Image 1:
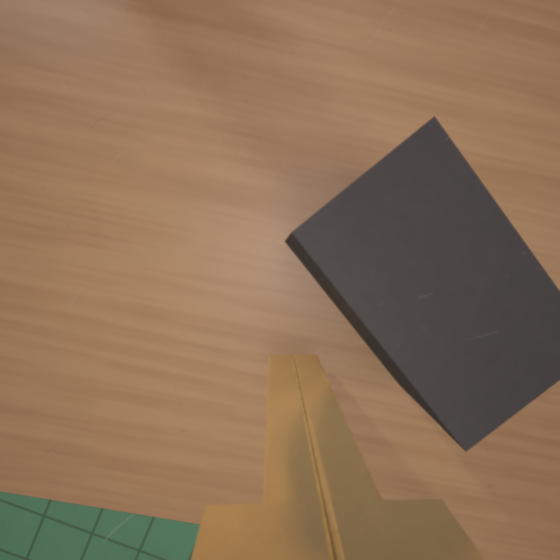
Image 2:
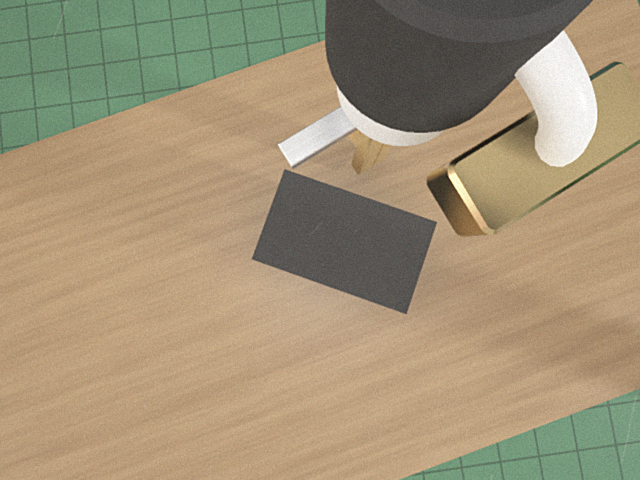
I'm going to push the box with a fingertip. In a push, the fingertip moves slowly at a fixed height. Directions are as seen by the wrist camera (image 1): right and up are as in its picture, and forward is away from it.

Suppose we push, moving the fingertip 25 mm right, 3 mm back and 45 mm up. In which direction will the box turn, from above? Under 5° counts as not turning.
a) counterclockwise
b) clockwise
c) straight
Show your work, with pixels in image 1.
The push goes from (293, 363) to (343, 273).
In image 1, it goes mostly up.
The center of mass is at (411, 284). Projected to the push's height, it's at (393, 280).
The push's line passes left of the center of mass.
Pushing up, left of the center of mass, turns it clockwise.
Answer: b
